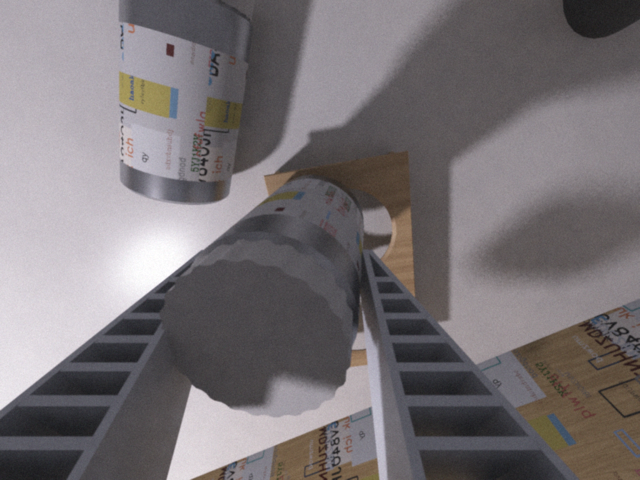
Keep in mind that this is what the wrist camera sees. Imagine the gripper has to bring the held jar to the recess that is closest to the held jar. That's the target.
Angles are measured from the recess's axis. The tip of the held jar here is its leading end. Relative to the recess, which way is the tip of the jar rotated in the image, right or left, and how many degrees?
Right, 9 degrees
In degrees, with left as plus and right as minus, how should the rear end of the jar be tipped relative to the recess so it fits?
-9°
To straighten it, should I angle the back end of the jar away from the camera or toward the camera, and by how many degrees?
Away from the camera, 2 degrees
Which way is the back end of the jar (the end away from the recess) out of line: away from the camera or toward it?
Toward it
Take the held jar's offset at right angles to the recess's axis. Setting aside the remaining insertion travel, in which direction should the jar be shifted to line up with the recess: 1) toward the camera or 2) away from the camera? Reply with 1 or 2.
2
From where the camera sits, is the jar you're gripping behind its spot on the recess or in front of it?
In front
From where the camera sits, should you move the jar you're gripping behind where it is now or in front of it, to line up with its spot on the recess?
Behind
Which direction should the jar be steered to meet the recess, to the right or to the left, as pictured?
It should be steered to the right.
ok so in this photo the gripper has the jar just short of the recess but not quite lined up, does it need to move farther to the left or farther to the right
farther to the right
